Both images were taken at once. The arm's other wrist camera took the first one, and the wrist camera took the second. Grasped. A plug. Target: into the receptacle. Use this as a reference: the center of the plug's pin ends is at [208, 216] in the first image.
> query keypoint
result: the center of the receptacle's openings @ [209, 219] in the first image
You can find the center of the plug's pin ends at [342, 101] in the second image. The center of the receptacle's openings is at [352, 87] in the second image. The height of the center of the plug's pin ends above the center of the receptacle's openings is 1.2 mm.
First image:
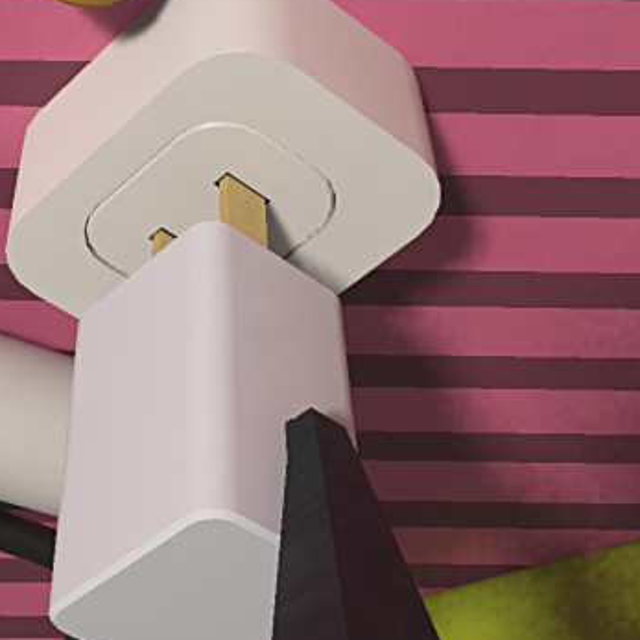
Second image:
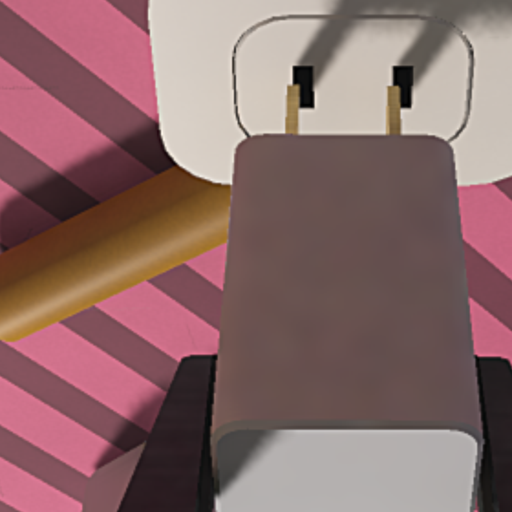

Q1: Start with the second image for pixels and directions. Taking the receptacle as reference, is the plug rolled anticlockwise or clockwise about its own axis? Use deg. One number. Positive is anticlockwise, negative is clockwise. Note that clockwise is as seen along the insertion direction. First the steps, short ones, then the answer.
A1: Across its tip, its midline runs from [287, 101] to [397, 101]
Matched to the receptacle, that would run from [287, 101] to [397, 101]
So it's rolled about 0°
Final answer: 0

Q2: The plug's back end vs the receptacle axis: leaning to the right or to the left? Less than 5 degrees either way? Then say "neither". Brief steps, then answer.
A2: Tip at [342, 101]
50 mm back along its center line: [345, 465]
If it were straight, that would be at [345, 465]
The difference has a component of 0.5 px to the right
At about 10.28 px/mm, that's 0.5 / 10.28 = 0.0 mm
Its back end leans asin(0.0 / 50) = 0° that way
Final answer: neither

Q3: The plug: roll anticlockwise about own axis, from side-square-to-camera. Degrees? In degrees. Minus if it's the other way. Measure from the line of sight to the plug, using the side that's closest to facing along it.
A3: -1

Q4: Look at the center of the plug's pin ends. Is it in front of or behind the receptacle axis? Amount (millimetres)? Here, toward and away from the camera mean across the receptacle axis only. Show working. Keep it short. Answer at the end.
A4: The second image: tip at [342, 101], receptacle at [352, 87]
The first image: tip at [208, 216], receptacle at [209, 219]
Let g be the gap along the axis, d the offset away from the second image's camera, and s the offset to the right in the second image
s ≈ -1.3 mm
In the second image it looks 1.7 mm out along the axis: 0.69 g + 0.72 d = 1.7
In the first image it looks -0.5 mm out along the axis: 0.7 g - 0.47 d + 0.54 s = -0.5
Solving: g = 1.1 mm, d = 1.3 mm
Final answer: Behind, 1.3 mm

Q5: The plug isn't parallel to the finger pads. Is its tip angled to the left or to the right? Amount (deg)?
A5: 0 degrees

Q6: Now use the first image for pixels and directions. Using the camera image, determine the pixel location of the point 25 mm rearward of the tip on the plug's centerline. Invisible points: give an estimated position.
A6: [208, 374]

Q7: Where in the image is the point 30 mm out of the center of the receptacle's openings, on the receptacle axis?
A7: [209, 412]

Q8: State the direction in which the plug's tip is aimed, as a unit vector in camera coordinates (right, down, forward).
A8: [0.00, -0.58, 0.81]

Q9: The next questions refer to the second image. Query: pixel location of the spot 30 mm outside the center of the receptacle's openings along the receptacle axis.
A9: [355, 278]

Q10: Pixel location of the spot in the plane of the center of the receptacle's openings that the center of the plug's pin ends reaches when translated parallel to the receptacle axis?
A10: [342, 94]

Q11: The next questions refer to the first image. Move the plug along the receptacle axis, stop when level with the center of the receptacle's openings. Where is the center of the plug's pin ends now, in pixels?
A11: [208, 209]
